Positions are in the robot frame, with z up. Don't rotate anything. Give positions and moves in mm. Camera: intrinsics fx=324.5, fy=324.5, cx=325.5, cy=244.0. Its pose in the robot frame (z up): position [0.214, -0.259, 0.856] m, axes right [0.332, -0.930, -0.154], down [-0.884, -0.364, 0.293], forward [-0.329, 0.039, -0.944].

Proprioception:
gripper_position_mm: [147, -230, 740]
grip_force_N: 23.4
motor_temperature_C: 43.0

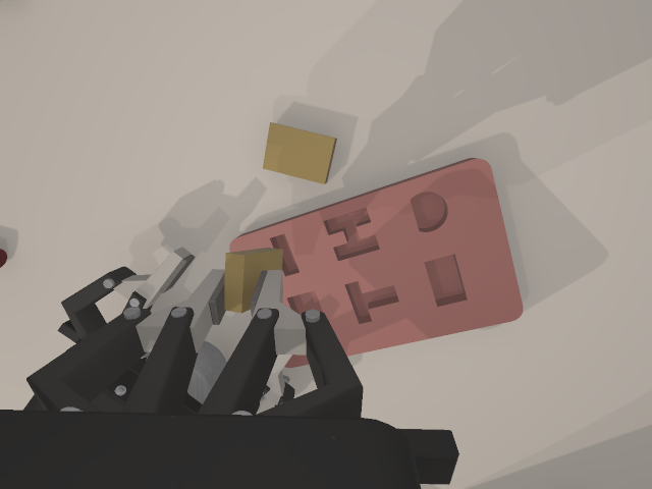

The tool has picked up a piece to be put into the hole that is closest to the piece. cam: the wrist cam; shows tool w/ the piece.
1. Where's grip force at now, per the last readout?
23.4 N

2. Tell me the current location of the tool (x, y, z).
[147, -230, 740]

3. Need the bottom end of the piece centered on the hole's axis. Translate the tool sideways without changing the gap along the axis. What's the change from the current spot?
[1, 1, 0]
